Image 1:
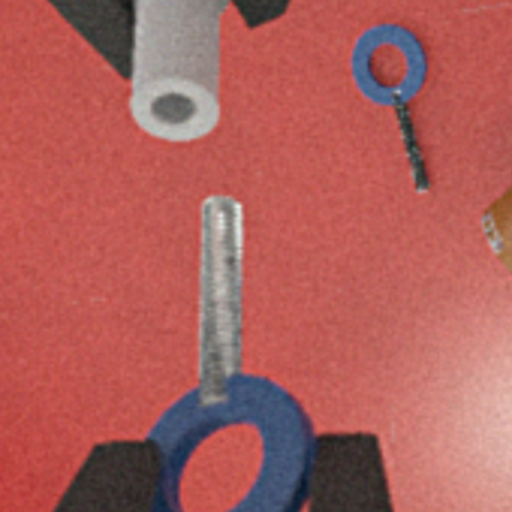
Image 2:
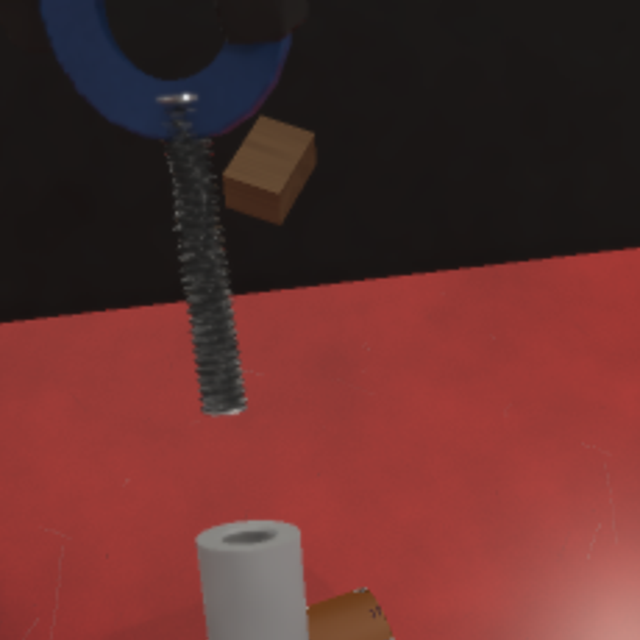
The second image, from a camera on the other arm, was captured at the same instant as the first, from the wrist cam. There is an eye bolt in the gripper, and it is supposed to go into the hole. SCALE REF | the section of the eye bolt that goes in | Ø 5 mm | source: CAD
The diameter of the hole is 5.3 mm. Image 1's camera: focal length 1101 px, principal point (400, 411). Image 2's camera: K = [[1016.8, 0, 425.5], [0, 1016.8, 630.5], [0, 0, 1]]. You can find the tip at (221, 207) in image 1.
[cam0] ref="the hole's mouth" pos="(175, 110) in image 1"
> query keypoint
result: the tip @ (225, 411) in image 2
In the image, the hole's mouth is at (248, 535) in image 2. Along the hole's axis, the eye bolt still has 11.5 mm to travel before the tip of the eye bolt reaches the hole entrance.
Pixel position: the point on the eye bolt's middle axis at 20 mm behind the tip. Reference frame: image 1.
(220, 341)
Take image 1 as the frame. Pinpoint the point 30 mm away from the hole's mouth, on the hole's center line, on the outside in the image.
(167, 313)
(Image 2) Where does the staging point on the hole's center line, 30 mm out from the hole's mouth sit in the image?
(215, 220)
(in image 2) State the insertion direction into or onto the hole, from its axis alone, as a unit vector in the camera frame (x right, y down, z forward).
[0.03, 0.92, 0.39]
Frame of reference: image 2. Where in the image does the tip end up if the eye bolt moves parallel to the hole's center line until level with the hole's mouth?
(236, 517)
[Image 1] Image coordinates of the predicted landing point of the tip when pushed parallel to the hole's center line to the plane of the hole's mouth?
(222, 136)
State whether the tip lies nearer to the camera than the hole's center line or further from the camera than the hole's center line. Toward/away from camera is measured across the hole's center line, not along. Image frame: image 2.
further
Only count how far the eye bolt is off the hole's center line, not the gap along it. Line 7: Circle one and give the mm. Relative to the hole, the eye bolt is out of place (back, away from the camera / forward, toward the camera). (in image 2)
Back, away from the camera, 7.1 mm
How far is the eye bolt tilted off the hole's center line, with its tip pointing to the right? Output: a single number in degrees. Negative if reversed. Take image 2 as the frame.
2
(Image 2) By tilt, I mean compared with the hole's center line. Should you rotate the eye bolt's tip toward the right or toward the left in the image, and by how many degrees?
Toward the left, 2°
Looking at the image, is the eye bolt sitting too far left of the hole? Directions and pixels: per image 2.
Yes
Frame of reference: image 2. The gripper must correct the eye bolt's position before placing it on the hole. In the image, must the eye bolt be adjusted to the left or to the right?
To the right
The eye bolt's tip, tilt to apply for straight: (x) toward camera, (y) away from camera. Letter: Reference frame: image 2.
x
